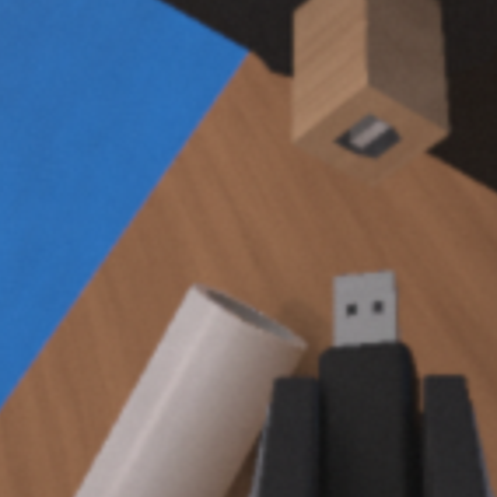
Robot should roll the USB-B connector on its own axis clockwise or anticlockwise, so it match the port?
anticlockwise

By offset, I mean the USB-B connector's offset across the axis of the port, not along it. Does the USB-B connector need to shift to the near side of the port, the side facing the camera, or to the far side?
far
